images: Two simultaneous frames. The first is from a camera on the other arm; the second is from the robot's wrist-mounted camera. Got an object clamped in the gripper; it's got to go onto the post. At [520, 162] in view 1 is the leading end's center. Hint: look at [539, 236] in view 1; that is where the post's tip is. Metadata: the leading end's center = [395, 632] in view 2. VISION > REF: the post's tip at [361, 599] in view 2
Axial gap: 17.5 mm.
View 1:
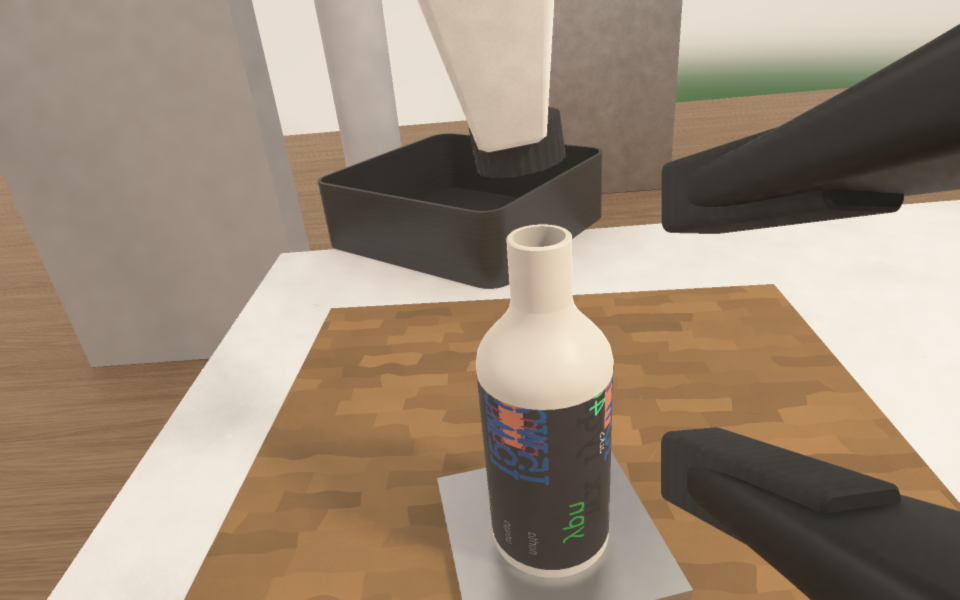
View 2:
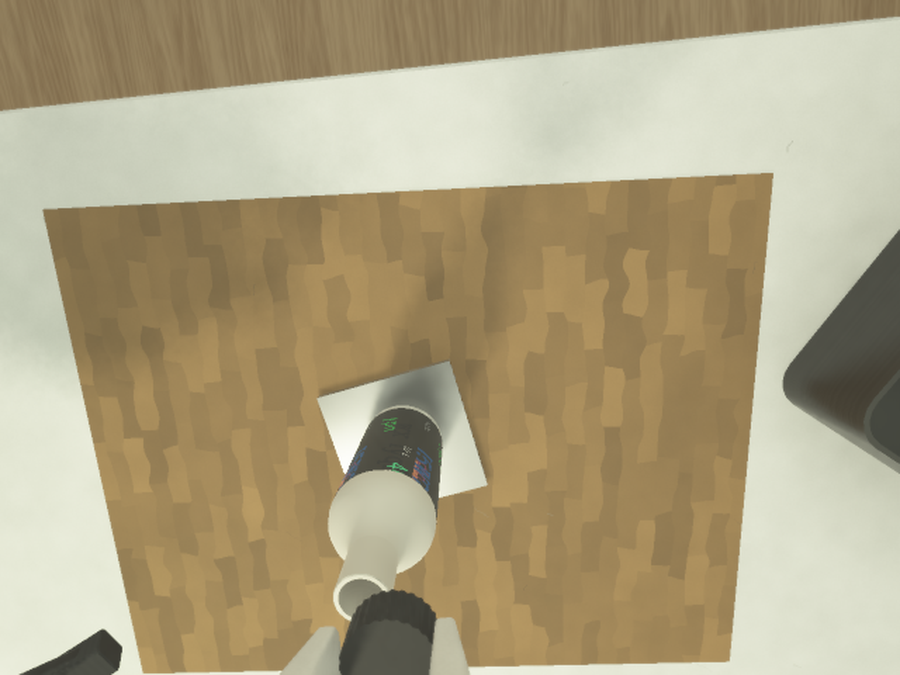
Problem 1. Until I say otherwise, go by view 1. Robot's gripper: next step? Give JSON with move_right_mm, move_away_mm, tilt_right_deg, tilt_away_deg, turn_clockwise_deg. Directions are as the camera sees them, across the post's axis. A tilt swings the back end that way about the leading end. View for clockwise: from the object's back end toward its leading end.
{"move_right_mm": 4.2, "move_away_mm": -12.9, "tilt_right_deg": 7, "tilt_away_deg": 0, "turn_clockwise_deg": 0}
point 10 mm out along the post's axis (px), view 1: [537, 202]
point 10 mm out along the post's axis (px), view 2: [355, 624]
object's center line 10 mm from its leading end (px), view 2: [389, 660]
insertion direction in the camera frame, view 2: [0.02, -0.22, 0.98]
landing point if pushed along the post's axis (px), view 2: [402, 587]
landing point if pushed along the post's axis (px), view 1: [523, 220]
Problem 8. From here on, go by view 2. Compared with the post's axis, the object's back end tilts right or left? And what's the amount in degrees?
left, 1°
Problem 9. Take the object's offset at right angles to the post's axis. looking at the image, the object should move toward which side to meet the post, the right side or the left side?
the left side
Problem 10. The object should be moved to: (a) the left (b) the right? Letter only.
a
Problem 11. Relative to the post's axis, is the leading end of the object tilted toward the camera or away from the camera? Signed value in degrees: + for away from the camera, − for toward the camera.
+6
